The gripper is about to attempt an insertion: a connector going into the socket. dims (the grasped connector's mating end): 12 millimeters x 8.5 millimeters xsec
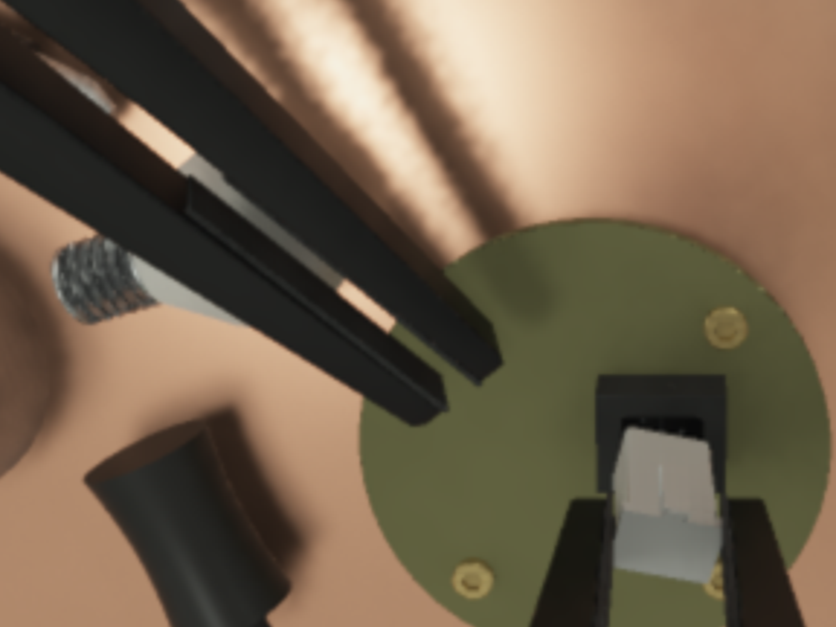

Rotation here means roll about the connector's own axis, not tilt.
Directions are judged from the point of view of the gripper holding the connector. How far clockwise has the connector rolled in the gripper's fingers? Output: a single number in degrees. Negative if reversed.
+14

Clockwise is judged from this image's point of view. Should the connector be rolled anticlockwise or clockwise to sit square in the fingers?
anticlockwise

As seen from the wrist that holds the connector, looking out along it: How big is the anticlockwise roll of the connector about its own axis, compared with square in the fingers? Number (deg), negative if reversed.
-14

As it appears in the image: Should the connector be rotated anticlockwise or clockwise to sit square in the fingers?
anticlockwise
